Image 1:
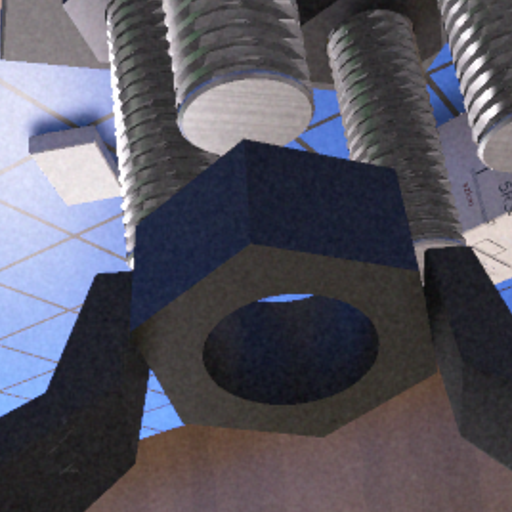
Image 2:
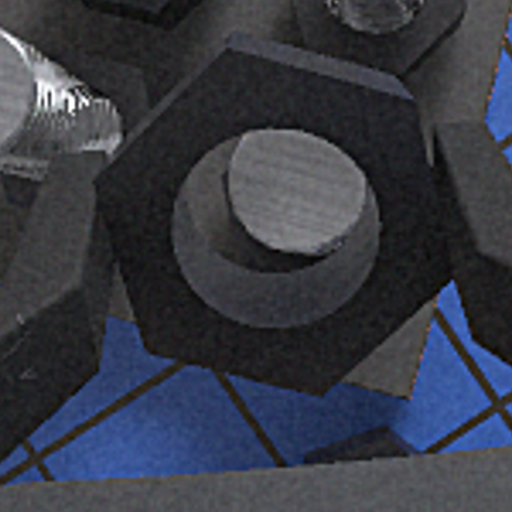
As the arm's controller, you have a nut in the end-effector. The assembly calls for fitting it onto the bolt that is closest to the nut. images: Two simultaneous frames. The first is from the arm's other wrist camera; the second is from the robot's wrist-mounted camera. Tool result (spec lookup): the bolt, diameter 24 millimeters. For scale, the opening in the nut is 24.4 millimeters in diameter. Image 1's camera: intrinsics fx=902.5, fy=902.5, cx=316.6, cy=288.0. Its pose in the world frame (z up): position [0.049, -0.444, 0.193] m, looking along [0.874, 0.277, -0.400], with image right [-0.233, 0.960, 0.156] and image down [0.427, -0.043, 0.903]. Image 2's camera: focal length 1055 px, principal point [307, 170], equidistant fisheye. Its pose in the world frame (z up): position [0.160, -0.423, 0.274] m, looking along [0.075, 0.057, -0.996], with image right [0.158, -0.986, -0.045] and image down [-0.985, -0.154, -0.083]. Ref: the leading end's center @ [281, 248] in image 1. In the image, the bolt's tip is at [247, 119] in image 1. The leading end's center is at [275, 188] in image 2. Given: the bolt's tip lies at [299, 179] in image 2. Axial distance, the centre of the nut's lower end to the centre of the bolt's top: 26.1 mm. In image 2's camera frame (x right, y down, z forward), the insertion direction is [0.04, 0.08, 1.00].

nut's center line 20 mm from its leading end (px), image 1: [291, 351]
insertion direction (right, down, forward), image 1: [-0.16, -0.90, 0.40]
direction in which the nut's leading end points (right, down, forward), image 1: [-0.10, -0.74, 0.67]
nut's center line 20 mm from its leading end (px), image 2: [275, 230]
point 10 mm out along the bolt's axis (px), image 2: [295, 174]
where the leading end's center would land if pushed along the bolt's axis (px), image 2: [287, 199]
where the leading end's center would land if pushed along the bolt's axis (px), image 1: [259, 107]

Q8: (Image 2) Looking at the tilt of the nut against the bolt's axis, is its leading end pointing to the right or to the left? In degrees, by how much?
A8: left, 4 degrees

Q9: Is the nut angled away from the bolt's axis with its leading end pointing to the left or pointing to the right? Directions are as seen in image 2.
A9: left

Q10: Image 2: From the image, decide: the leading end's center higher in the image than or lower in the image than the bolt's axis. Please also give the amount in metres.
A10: lower, 0.0031 m

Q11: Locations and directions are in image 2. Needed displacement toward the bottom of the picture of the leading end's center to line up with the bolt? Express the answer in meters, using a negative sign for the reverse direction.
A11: -0.0031

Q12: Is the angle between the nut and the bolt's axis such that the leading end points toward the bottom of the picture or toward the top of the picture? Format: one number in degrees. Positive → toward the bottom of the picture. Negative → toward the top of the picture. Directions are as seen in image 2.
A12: -18

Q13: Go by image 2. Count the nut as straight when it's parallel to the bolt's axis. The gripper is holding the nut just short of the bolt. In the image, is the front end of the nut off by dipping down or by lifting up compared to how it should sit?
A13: up

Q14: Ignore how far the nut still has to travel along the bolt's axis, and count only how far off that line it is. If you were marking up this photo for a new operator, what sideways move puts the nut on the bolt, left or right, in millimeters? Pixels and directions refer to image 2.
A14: Right, 1.9 mm
